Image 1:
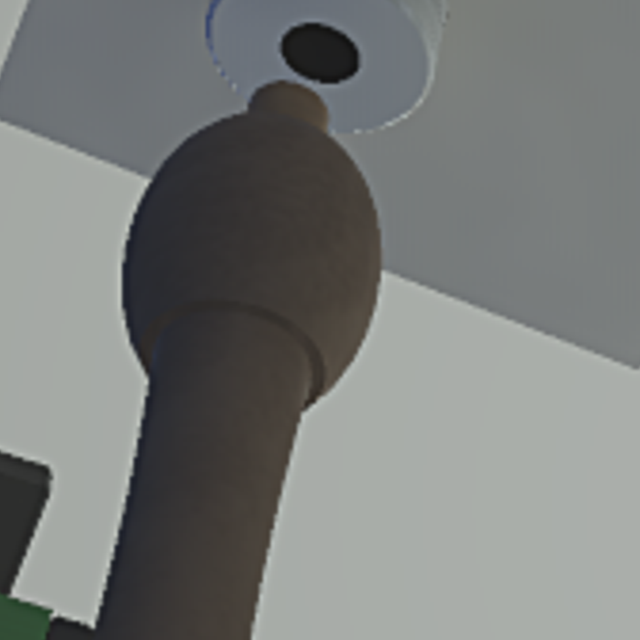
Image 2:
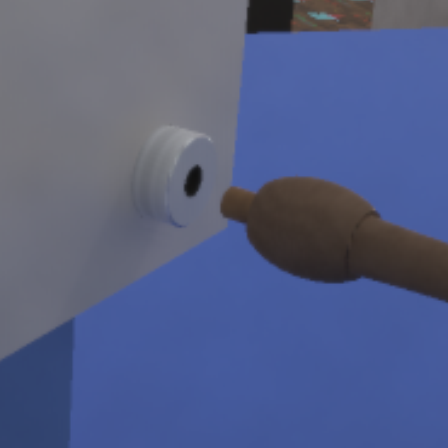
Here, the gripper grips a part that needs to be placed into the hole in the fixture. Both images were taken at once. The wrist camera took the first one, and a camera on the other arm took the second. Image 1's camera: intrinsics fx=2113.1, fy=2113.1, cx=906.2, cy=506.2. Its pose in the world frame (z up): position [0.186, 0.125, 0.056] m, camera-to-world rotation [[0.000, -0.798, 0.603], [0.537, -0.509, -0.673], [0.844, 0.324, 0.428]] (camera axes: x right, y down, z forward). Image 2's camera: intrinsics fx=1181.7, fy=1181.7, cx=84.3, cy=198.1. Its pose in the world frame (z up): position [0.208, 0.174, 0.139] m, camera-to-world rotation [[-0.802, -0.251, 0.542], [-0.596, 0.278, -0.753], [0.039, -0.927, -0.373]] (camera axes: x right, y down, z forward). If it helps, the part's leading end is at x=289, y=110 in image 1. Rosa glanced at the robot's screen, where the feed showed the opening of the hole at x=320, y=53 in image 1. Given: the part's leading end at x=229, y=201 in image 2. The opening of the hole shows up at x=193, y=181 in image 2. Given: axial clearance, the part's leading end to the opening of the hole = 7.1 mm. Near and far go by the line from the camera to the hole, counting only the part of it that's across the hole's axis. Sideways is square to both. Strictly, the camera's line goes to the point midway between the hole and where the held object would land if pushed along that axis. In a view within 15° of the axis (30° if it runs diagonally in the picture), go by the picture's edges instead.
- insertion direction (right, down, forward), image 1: [0.00, -0.80, 0.60]
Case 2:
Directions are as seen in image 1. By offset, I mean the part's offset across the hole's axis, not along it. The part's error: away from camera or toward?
Toward the camera.
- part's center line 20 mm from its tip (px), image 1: x=241, y=329
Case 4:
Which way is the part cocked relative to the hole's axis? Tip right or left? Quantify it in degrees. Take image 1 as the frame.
1.2° left
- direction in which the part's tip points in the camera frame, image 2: [-0.75, -0.27, 0.61]
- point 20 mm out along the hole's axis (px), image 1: x=265, y=273
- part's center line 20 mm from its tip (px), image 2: x=345, y=239
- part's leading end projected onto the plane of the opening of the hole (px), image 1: x=308, y=37
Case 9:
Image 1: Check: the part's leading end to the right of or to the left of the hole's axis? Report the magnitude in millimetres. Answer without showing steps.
1.0 mm left
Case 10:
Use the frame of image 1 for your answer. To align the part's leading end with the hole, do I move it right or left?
right
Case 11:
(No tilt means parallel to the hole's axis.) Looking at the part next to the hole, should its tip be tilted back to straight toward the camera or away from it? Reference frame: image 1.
Its tip should be tilted back toward the camera.
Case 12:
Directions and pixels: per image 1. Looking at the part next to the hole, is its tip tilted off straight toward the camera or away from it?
Its tip is tilted off away from the camera.
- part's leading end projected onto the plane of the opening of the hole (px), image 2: x=189, y=190
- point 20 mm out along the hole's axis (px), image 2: x=310, y=214
